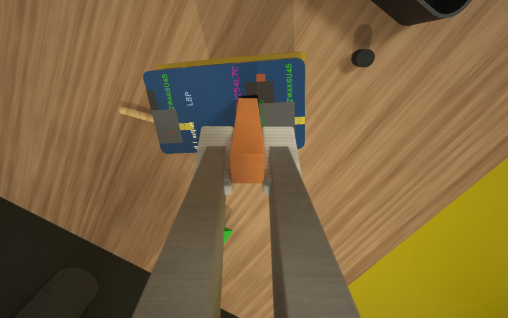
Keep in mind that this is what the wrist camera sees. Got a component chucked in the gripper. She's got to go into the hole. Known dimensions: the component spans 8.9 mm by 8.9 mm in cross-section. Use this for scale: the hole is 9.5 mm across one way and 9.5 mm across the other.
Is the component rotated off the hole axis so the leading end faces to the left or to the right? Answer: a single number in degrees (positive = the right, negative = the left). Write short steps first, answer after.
Leading end at [247, 107]
50 mm back along its center line: [247, 156]
If it were straight, that would be at [225, 144]
The difference has a component of 21.7 px to the right
At about 3.43 px/mm, that's 21.7 / 3.43 = 6.3 mm
Its back end leans asin(6.3 / 50) = 7° that way, so its leading end points to the left
Final answer: -7
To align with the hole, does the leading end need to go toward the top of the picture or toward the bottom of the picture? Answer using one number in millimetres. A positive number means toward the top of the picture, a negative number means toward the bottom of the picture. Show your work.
Leading end at [247, 107], hole at [248, 105]
Gap along the axis ≈ 2.9 mm
Pushed straight in, it lands at [248, 106]
Its miss has a component of 0.3 px toward the bottom of the picture
Scale that way ≈ 2.07 px/mm
Offset = 0.3 / 2.07 = 0.1 mm
Final answer: +0.1
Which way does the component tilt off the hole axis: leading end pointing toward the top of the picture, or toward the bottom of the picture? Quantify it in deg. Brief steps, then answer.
Leading end at [247, 107]
50 mm back along its center line: [247, 156]
If it were straight, that would be at [225, 144]
The difference has a component of 12.1 px toward the bottom of the picture
At about 3.22 px/mm, that's 12.1 / 3.22 = 3.8 mm
Its back end leans asin(3.8 / 50) = 4° that way, so its leading end points toward the top of the picture
Final answer: 4° up
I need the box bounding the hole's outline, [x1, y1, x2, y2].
[237, 95, 258, 116]
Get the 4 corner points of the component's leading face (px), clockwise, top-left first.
[238, 98], [257, 98], [256, 116], [238, 116]
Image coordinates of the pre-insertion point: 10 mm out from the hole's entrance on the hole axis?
[245, 110]
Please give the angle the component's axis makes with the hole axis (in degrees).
8
